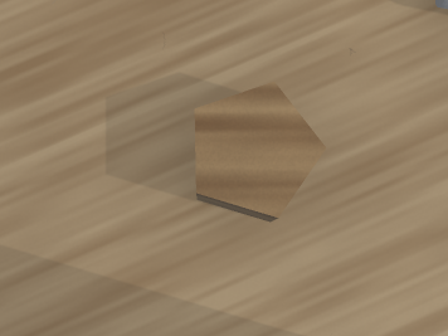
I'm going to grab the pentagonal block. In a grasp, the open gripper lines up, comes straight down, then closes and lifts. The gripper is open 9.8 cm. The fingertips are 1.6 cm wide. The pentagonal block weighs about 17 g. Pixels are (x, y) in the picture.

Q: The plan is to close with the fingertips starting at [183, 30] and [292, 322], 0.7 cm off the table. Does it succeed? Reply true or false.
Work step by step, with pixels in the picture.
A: Way in: clear.
The fingers overlap it by 2.0 cm from their tips.
Width at the pads: 3.7 cm
Once gripped, the pads press on it head-on.
Weight: about 17 g
Center of mass: [251, 155], 0.5 cm horizontally from the middle of where it's gripped
The pads can hold that.
Answer: true
